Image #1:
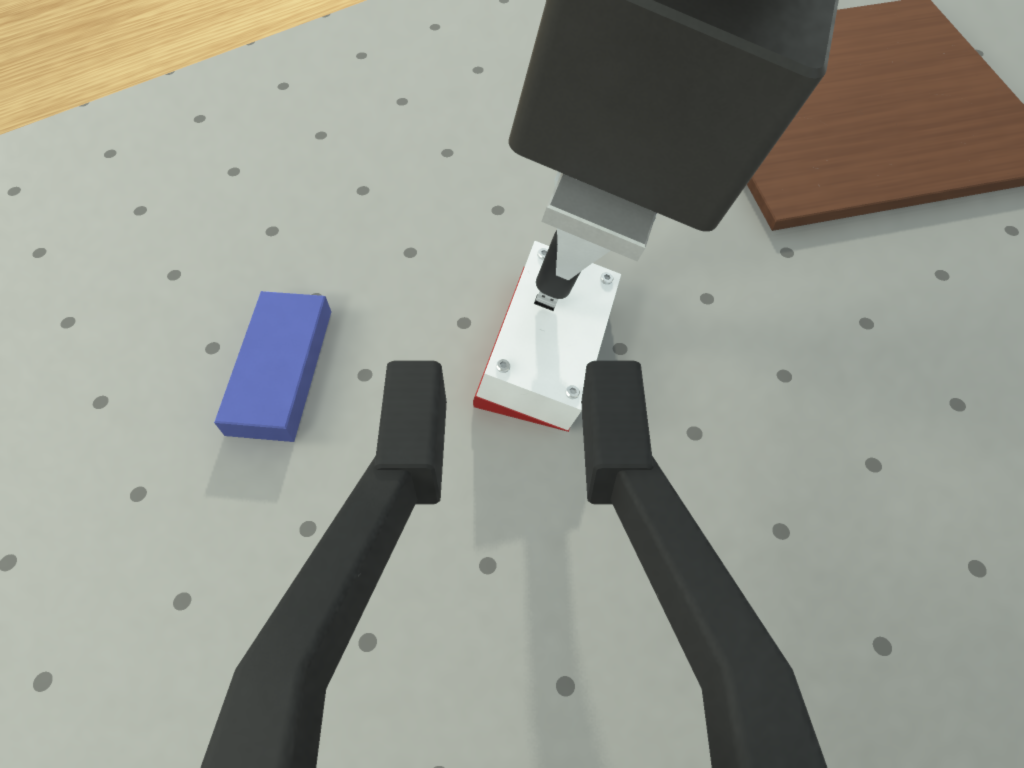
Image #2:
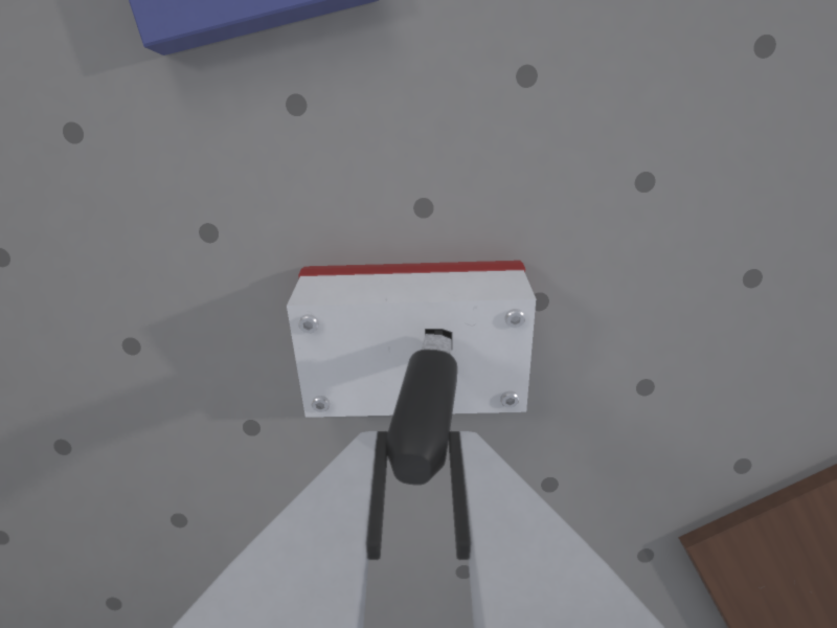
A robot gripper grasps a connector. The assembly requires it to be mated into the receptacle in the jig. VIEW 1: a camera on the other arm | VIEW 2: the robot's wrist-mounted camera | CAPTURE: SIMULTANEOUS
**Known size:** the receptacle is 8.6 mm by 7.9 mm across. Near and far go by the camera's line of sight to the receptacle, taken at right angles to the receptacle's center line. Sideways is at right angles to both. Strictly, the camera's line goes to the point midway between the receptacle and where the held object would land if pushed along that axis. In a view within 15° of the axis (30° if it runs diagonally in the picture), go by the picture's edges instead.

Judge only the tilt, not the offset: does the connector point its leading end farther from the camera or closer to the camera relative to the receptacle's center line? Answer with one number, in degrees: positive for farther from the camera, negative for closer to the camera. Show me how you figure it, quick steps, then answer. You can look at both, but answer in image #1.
If it were straight, the connector would be seen about 37° from end-on
It's seen about 29° from end-on
Its tail end leans 37 - 29 = 8° closer to the camera, so its leading end points farther from the camera
=> 8
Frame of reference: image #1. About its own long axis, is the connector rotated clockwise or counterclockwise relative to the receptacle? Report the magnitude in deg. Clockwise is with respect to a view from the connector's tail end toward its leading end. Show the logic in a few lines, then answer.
Across its leading end, its midline runs from (538, 292) to (557, 300)
Matched to the receptacle, that would run from (538, 293) to (557, 300)
So it's rolled about 2° clockwise
=> Clockwise, 2°
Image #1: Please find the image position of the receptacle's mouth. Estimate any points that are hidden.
(546, 300)
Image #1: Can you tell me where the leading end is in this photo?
(547, 296)
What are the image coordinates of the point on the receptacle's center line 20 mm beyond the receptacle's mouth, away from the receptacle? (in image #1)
(559, 271)
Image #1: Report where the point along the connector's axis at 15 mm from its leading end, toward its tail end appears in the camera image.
(555, 279)
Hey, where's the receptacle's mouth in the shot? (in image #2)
(438, 341)
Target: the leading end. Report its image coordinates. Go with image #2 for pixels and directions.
(438, 346)
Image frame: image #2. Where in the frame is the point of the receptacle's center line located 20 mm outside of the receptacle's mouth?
(441, 383)
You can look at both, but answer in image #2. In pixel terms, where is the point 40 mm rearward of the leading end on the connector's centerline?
(417, 445)
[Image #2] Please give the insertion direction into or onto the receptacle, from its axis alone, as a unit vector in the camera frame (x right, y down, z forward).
[0.00, -0.48, 0.88]
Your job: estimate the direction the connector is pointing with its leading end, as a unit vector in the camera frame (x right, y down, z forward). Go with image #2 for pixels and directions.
[0.15, -0.47, 0.87]
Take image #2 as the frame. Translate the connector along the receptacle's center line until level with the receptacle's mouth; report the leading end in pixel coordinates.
(438, 341)
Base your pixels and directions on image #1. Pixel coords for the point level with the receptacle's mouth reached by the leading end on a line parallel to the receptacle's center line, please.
(546, 300)
